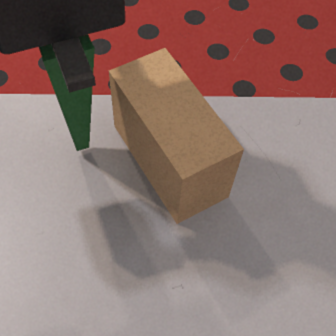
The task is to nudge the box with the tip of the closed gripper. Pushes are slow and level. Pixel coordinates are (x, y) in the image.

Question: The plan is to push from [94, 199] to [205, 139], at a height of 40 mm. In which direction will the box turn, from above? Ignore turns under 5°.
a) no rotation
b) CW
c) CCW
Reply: c
